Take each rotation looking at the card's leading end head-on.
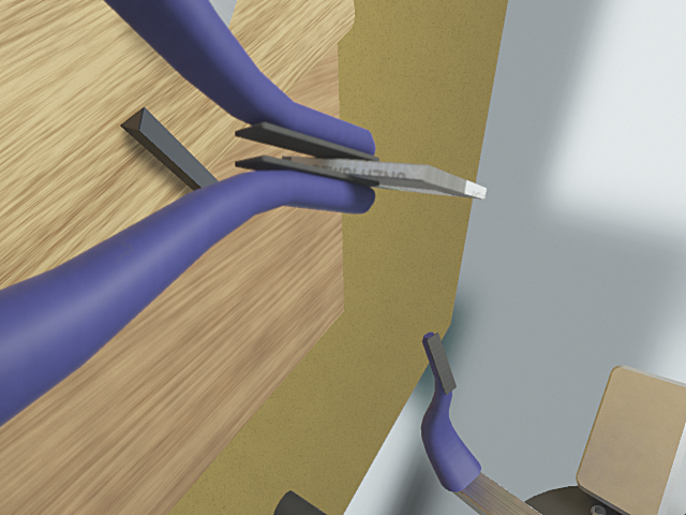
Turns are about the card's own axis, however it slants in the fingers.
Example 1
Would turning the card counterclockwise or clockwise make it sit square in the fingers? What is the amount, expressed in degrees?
10° clockwise
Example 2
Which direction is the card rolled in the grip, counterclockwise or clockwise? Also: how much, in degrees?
10° counterclockwise
